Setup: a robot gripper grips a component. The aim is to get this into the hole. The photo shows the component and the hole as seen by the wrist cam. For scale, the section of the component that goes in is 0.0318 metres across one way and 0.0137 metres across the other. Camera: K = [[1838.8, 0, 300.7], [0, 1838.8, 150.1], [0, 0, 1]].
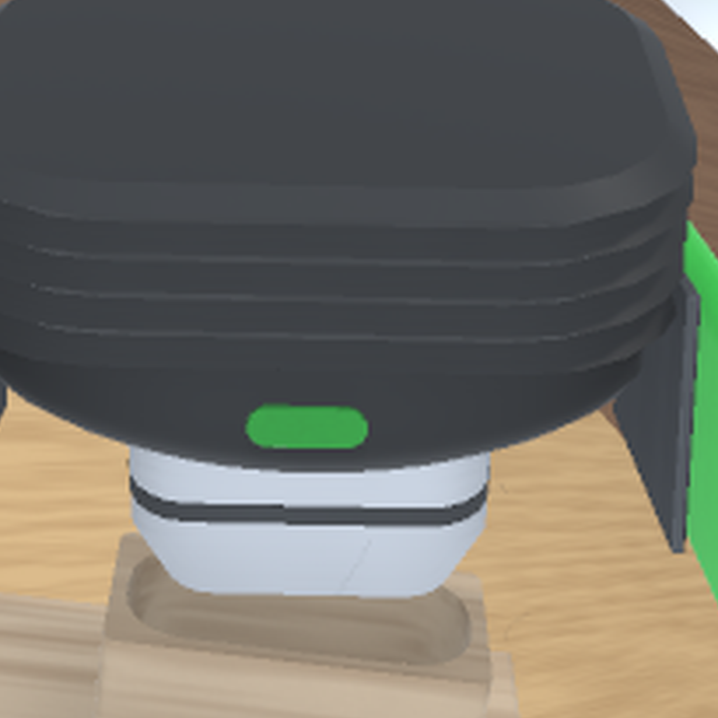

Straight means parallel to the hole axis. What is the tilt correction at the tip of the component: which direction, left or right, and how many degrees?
Left, 6.3°
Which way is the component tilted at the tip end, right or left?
Right
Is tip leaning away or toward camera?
away
